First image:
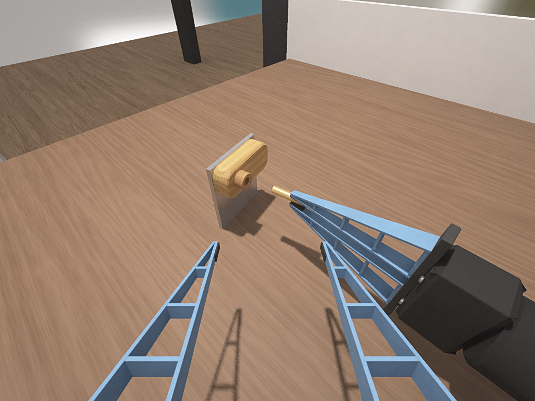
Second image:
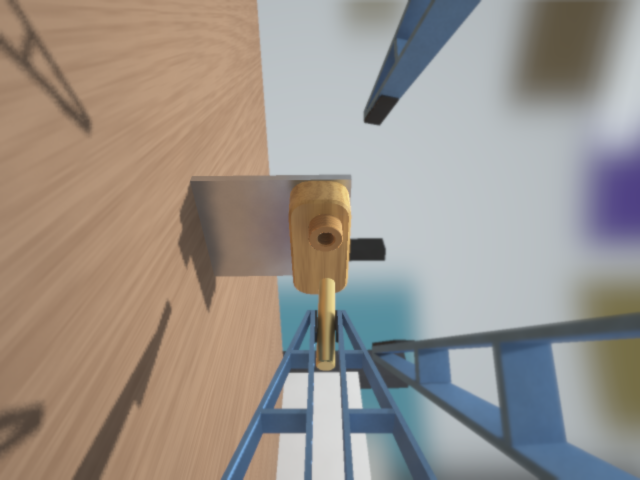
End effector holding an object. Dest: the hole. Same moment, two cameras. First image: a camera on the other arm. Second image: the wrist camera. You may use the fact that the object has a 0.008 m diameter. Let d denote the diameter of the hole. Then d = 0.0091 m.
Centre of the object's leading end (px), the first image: (273, 189)
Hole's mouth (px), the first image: (247, 181)
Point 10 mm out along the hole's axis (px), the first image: (255, 185)
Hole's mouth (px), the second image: (325, 239)
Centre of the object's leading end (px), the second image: (326, 282)
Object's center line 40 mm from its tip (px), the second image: (325, 352)
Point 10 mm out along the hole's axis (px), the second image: (326, 252)
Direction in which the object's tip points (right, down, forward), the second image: [0.02, -0.67, 0.74]
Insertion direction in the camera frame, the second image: [-0.02, -0.67, 0.74]
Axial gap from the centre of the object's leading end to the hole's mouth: 28.1 mm
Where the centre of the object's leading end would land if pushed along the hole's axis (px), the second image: (325, 245)
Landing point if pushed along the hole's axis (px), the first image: (249, 179)

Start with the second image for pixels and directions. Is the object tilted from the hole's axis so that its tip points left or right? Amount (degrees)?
Right, 2°

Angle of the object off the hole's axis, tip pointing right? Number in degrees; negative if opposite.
2

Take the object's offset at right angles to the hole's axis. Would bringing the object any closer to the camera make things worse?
No

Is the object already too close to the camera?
No
